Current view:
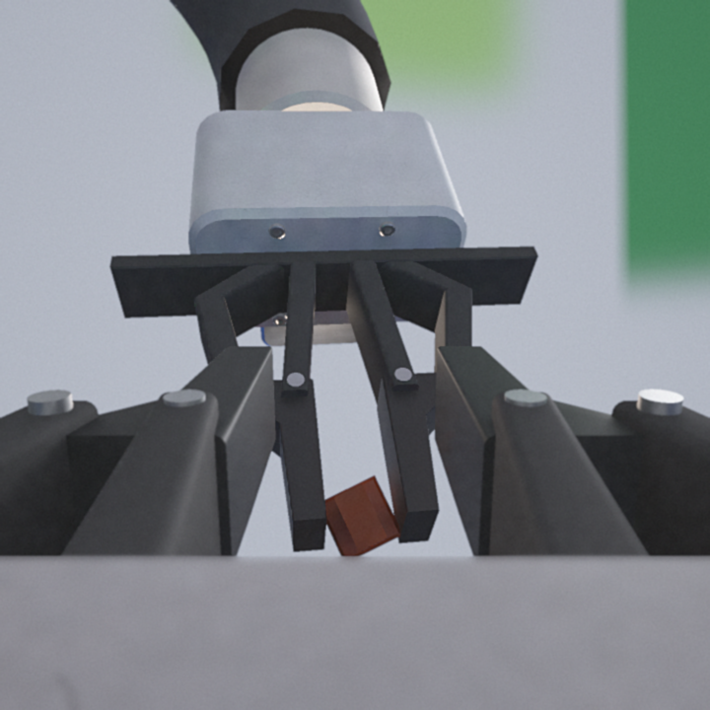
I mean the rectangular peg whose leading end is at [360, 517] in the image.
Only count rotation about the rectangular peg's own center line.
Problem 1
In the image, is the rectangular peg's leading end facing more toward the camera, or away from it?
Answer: toward

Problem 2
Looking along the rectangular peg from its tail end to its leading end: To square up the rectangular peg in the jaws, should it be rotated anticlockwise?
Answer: yes

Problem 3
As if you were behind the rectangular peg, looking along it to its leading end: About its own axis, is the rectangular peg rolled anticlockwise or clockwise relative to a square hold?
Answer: clockwise
